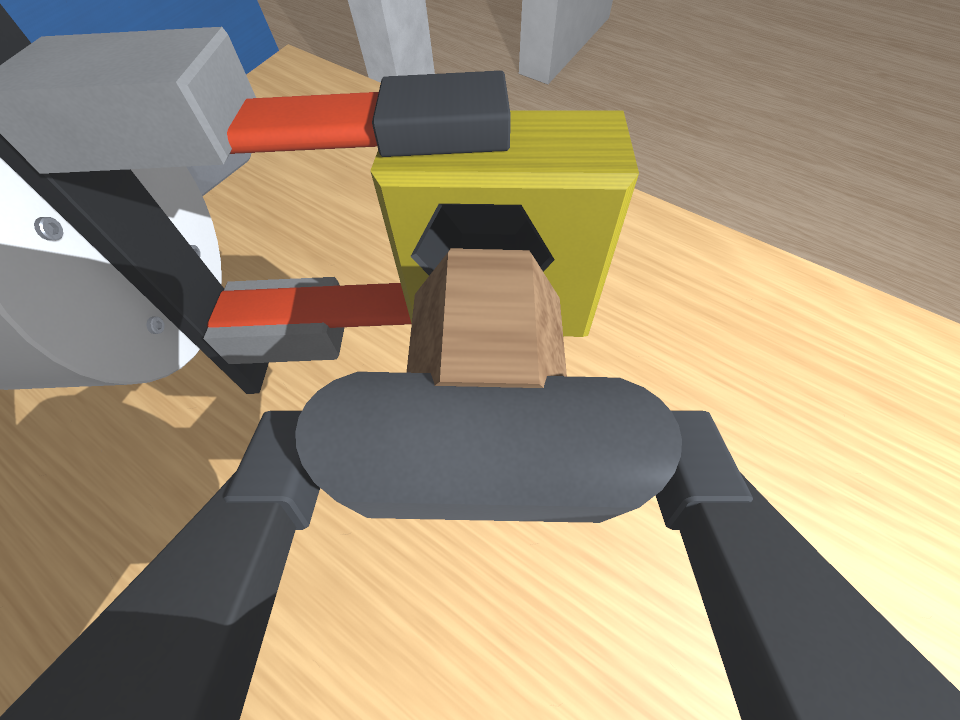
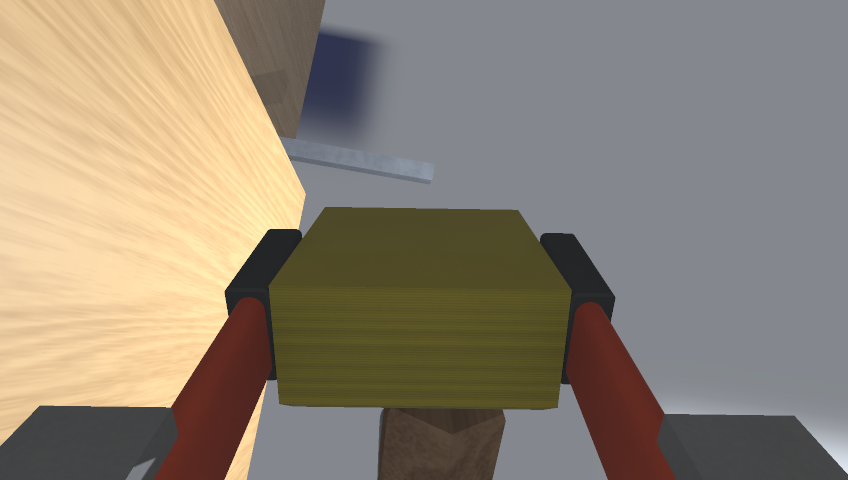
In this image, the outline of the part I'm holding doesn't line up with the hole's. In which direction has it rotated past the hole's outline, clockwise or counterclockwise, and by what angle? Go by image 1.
Clockwise, 3°.
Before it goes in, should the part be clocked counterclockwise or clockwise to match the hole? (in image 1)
counterclockwise
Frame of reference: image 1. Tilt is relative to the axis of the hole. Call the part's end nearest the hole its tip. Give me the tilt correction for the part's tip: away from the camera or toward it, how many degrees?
Away from the camera, 6°
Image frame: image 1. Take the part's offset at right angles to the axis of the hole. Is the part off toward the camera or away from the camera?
toward the camera
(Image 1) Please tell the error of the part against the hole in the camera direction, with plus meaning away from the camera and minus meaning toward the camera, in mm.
-1.0 mm
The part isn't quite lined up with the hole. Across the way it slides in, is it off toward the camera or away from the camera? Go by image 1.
toward
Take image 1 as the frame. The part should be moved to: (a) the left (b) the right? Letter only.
a
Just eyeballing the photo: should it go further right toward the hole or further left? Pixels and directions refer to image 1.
It should go further left.
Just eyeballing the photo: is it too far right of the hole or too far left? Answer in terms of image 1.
It's too far right.
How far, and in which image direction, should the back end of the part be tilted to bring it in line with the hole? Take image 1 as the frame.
3° to the left
